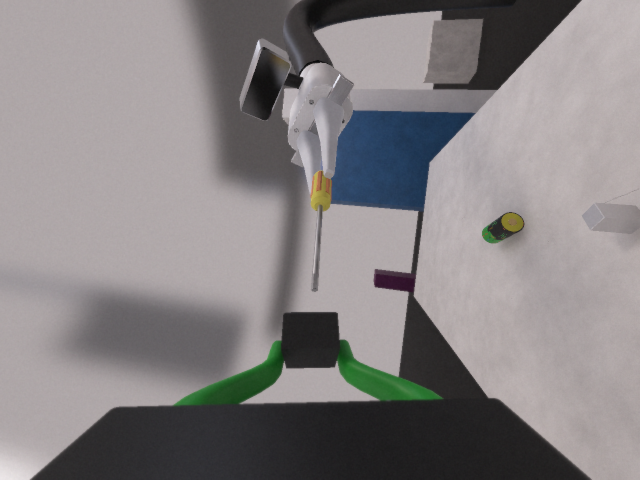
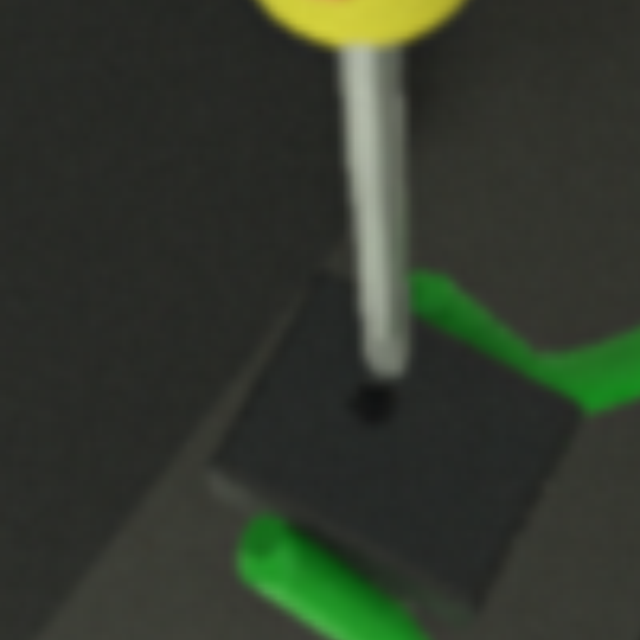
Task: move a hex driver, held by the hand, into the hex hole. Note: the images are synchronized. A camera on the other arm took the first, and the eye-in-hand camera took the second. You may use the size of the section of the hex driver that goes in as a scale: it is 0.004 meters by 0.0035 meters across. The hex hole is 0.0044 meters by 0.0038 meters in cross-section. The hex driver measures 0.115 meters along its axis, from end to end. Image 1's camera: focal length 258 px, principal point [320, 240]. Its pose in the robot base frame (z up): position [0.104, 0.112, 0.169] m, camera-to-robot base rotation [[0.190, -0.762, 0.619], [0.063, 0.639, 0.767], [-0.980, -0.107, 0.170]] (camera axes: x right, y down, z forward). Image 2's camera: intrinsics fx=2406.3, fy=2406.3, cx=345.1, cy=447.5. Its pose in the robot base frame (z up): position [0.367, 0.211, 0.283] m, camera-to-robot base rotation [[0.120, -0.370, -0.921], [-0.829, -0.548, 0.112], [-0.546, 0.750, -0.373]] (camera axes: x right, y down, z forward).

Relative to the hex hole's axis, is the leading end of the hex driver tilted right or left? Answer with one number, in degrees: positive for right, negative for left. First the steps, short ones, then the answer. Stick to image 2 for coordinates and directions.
Leading end at [388, 357]
50 mm back along its center line: [374, 121]
If it were straight, that would be at [401, 189]
The difference has a component of 26.5 px left
At about 14.13 px/mm, that's 26.5 / 14.13 = 1.9 mm
Its tail end leans asin(1.9 / 50) = 2° that way, so its leading end points right
So: 2
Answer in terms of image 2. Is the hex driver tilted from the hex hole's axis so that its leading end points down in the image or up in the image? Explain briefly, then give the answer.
Leading end at [388, 357]
50 mm back along its center line: [374, 121]
If it were straight, that would be at [401, 189]
The difference has a component of 69.0 px up in the image
At about 13.49 px/mm, that's 69.0 / 13.49 = 5.1 mm
Its tail end leans asin(5.1 / 50) = 6° that way, so its leading end points down in the image
So: Down
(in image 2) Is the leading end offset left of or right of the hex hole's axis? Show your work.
Leading end at [388, 357], hex hole at [373, 401]
Gap along the axis ≈ 19.8 mm
Pushed straight in, it lands at [385, 405]
Its miss has a component of 11.3 px right
Scale that way ≈ 10.1 px/mm
Offset = 11.3 / 10.1 = 1.1 mm
So: Right
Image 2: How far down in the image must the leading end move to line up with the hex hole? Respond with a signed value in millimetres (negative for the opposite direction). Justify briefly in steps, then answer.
Leading end at [388, 357], hex hole at [373, 401]
Gap along the axis ≈ 19.8 mm
Pushed straight in, it lands at [385, 405]
Its miss has a component of 4.2 px down in the image
Scale that way ≈ 9.86 px/mm
Offset = 4.2 / 9.86 = 0.4 mm
So: -0.4
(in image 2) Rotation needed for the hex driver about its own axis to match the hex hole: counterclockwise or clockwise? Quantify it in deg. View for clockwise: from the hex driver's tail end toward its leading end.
Unclear from this view: somewhere between 33° clockwise and 5° counterclockwise. A closer look or another angle would help.
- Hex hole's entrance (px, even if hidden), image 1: [314, 327]
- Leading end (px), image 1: [314, 290]
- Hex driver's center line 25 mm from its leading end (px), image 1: [316, 255]
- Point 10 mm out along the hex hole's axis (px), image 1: [314, 308]
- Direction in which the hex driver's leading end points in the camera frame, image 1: [-0.05, 0.71, -0.70]
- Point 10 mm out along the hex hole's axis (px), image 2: [375, 377]
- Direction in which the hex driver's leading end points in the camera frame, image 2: [0.04, 0.30, 0.95]
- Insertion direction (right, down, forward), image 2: [0.00, 0.20, 0.98]
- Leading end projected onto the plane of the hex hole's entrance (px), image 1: [314, 326]
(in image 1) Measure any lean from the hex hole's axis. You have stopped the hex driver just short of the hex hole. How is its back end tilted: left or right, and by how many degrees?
Right, 4°
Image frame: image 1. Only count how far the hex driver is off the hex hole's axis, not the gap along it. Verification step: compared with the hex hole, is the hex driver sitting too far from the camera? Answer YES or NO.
NO
